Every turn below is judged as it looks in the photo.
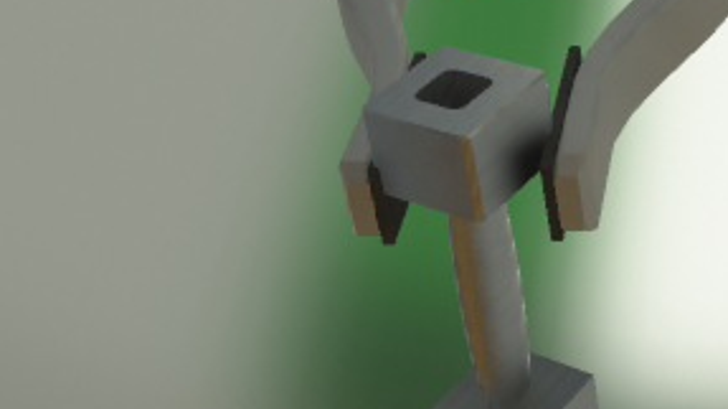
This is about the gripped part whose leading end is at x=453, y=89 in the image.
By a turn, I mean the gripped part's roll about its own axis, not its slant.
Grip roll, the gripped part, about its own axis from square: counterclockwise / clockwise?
Clockwise
